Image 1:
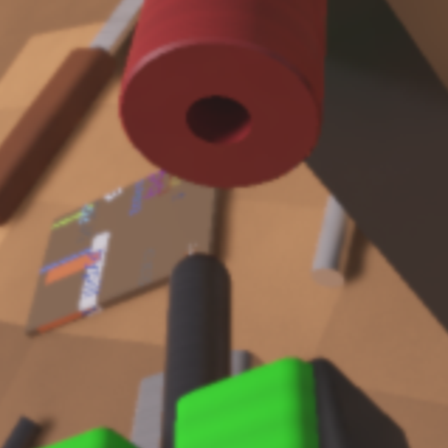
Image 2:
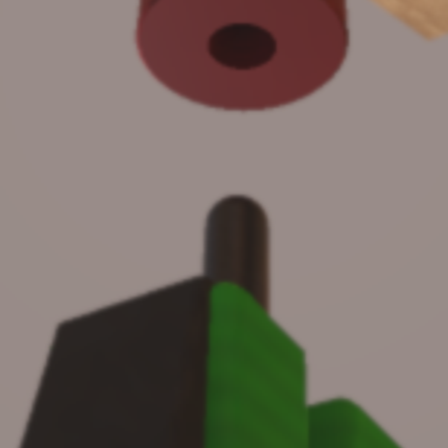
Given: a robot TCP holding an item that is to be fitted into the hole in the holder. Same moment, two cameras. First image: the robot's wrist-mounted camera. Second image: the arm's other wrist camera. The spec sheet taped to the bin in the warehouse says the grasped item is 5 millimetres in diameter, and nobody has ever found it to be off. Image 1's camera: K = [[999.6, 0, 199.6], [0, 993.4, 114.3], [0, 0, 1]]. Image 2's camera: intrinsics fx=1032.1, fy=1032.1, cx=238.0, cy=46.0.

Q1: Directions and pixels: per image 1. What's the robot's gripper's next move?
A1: Swing the item's back end 5° left, pivoting on its leading end. Then slide it straight in.
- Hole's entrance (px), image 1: [218, 120]
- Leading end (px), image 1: [200, 259]
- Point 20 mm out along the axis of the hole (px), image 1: [193, 292]
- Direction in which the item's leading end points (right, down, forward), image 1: [0.02, -0.67, 0.74]
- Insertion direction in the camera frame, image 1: [0.11, -0.67, 0.73]
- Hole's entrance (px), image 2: [242, 46]
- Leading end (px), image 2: [237, 202]
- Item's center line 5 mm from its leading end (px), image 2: [236, 254]
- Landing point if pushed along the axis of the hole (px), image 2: [241, 45]
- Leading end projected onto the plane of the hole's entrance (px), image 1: [221, 120]
